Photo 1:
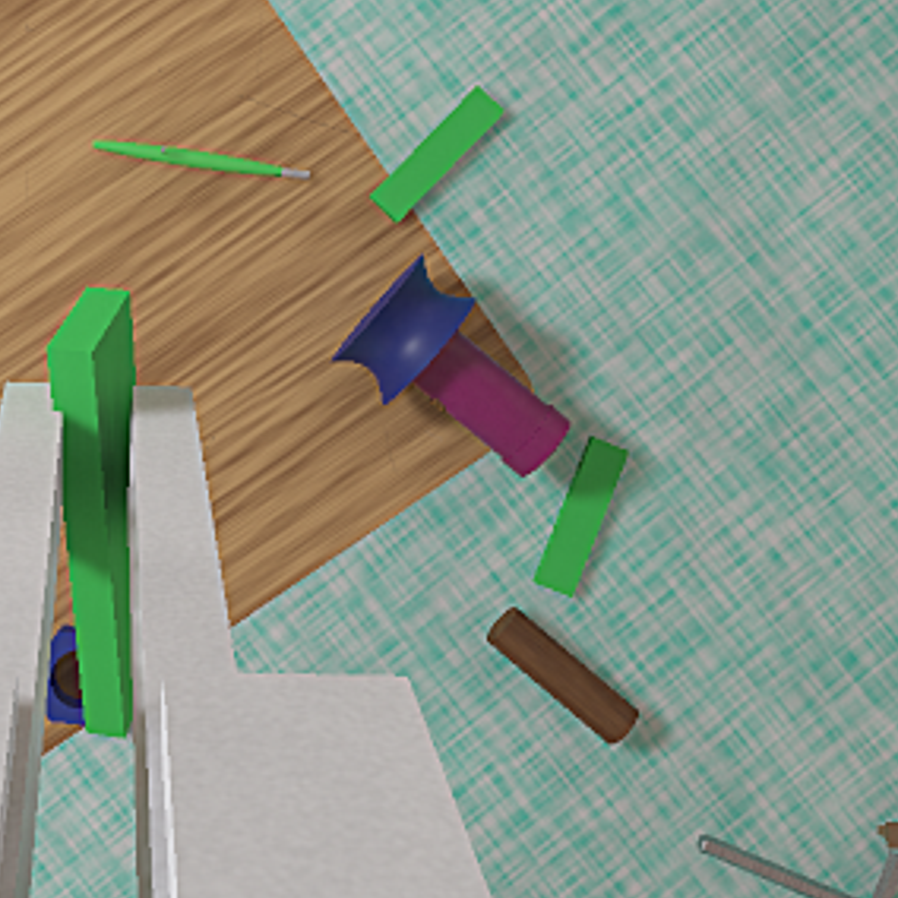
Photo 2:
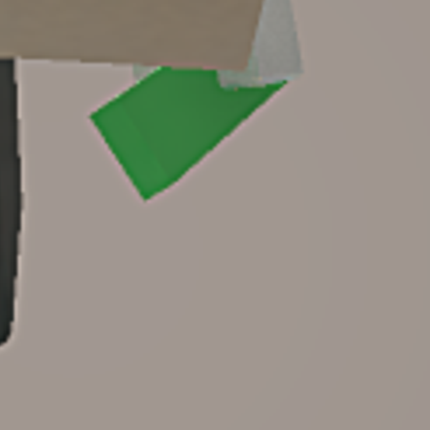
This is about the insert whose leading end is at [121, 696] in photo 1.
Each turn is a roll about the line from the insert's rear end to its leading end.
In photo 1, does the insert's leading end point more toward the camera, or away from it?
away
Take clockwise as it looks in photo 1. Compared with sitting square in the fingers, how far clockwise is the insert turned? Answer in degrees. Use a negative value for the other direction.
17
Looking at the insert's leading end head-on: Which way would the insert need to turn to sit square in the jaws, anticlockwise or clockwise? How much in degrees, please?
17° clockwise
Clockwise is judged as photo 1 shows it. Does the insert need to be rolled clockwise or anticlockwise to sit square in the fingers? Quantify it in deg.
17° anticlockwise
